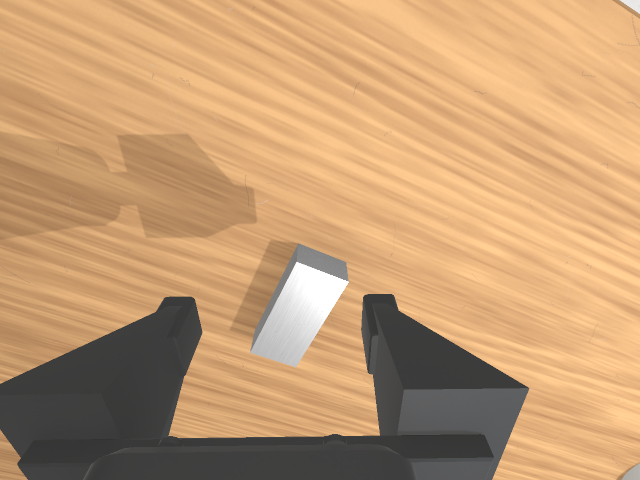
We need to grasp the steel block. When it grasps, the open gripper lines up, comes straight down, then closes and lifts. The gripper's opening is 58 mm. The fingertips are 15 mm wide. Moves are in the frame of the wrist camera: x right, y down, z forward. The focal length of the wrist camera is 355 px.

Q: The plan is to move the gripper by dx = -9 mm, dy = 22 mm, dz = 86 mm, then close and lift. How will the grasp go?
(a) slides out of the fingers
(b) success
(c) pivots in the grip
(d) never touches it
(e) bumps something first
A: b

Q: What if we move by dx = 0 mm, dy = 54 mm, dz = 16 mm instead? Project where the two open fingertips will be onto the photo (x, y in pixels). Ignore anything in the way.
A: [212, 441] and [357, 440]

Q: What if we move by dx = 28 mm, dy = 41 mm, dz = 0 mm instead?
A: [277, 431] and [439, 429]

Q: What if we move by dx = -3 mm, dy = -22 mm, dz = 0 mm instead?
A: [191, 253] and [354, 251]

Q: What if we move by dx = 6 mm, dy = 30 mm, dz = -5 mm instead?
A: [211, 407] and [381, 404]

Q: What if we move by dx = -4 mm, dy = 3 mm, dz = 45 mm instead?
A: [222, 301] and [342, 299]

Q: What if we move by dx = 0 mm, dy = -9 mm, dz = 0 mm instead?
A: [199, 291] and [361, 289]

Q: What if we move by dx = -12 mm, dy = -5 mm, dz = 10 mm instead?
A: [177, 297] and [328, 295]
